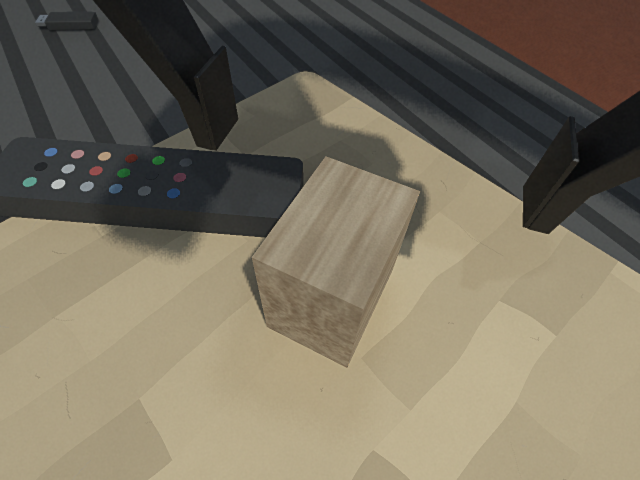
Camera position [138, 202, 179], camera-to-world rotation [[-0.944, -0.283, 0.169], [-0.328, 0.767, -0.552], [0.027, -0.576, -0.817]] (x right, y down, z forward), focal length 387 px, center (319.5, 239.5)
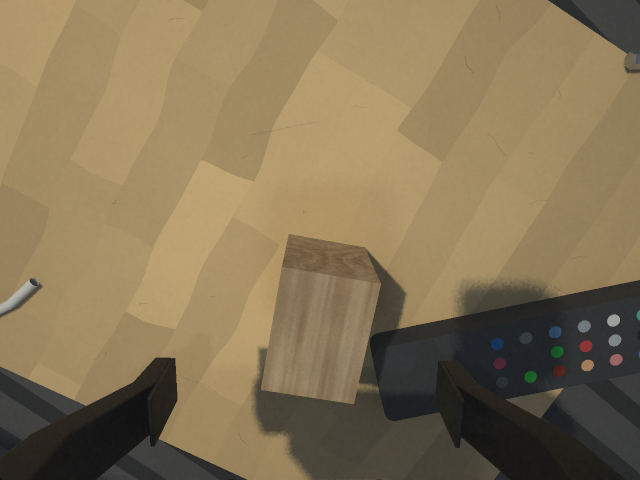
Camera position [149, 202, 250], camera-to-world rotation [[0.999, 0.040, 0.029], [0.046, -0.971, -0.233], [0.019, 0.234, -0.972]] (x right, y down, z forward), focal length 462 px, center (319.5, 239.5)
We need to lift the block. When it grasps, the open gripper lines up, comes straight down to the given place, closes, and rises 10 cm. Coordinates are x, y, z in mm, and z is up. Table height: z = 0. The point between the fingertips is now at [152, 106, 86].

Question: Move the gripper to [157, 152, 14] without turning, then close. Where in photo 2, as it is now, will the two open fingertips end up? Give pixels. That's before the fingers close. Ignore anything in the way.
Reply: [223, 225] and [419, 228]

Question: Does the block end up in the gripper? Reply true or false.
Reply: false

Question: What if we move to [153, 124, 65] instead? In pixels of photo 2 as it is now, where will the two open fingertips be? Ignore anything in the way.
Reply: [192, 315] and [430, 318]

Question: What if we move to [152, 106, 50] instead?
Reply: [198, 338] and [416, 340]

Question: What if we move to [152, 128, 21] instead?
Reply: [211, 273] and [407, 276]

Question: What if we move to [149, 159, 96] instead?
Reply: [158, 254] and [453, 258]

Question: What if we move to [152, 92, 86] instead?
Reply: [177, 410] and [432, 412]

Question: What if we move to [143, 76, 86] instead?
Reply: [157, 445] and [408, 446]
